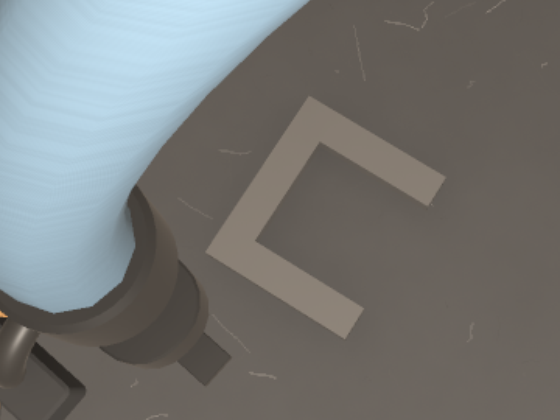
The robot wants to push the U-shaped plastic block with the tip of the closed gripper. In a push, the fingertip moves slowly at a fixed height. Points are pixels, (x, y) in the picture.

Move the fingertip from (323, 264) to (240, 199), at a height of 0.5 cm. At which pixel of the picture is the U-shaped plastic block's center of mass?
(312, 207)

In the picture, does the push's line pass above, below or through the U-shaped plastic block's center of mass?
Below it

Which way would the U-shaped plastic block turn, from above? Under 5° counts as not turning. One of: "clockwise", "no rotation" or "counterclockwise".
clockwise
